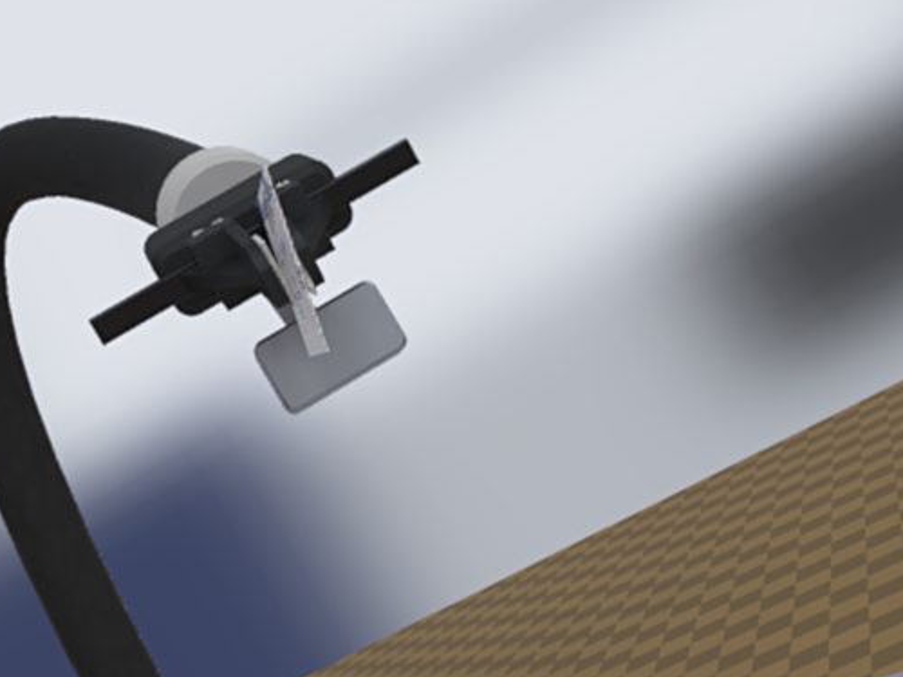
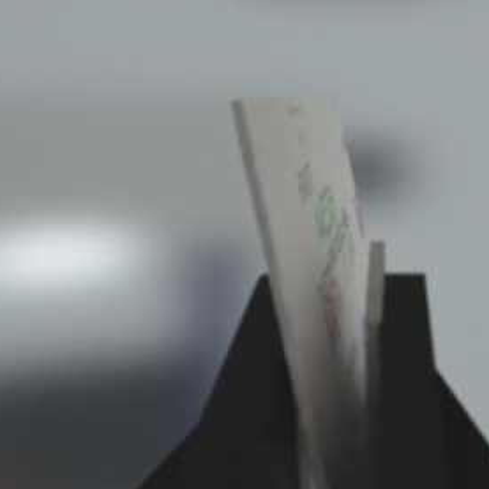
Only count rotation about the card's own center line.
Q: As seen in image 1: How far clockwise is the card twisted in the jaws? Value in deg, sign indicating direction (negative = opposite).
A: 12
